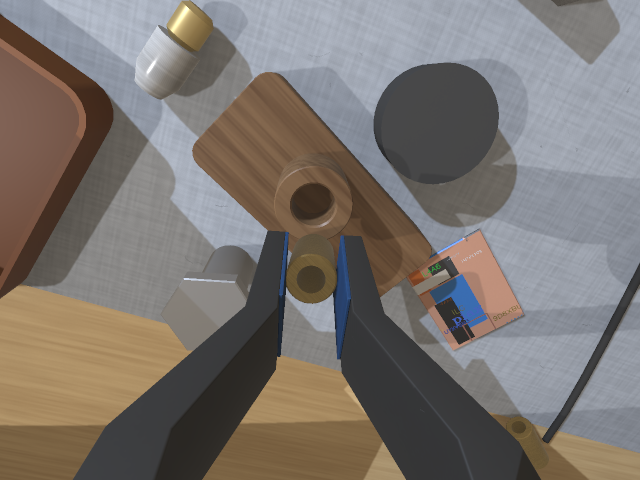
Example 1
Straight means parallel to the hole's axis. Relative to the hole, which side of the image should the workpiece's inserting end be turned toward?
Left

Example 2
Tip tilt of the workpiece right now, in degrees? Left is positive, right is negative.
-2°

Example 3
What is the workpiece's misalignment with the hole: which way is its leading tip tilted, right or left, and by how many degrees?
Right, 2 degrees

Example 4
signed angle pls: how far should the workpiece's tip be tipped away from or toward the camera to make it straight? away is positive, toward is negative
-12°

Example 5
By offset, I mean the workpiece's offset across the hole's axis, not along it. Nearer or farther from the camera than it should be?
farther

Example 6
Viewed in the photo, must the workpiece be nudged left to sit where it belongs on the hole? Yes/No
No

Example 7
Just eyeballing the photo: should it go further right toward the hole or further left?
It should go further right.
